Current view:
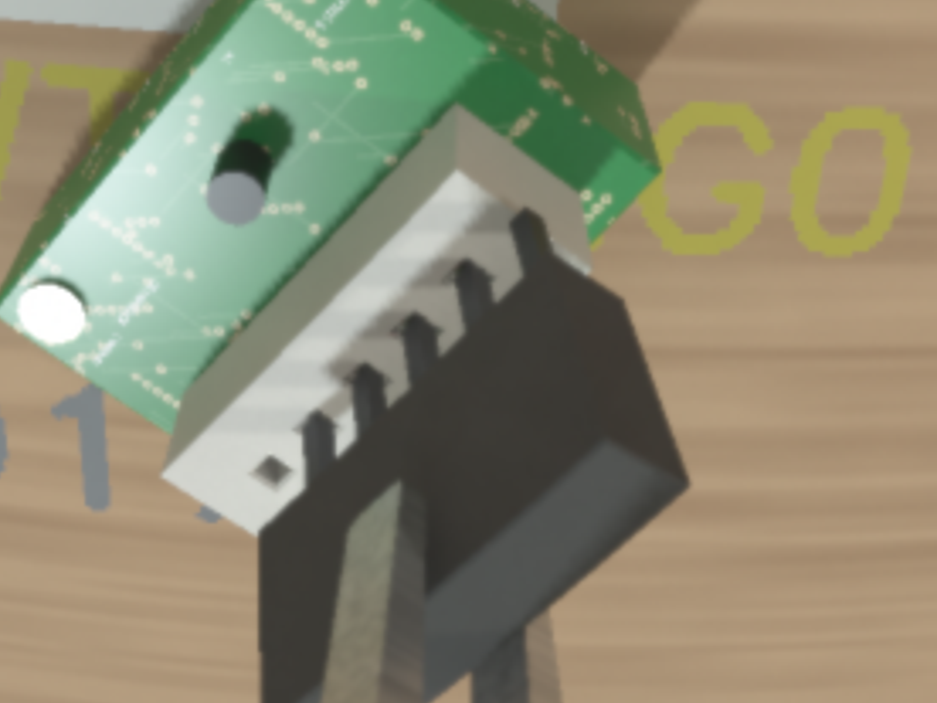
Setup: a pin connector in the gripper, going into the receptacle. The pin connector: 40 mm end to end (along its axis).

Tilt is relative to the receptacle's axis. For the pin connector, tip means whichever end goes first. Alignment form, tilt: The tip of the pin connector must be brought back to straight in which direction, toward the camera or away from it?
The tip must be brought back 3.1° away from the camera.
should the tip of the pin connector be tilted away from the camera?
yes
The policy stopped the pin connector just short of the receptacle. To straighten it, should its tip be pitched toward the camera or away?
Its tip should be pitched away from the camera.
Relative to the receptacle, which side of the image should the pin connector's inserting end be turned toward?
Right
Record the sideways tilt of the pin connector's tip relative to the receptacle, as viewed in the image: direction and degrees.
Left, 6.4°
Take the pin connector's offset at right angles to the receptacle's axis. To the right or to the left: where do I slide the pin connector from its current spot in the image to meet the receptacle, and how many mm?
To the left, 4.8 mm
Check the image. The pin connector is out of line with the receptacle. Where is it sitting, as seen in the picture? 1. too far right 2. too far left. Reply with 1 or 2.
1
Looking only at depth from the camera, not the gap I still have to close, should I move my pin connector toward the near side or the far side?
Toward the far side.
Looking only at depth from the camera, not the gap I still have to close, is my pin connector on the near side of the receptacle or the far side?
It's on the near side.
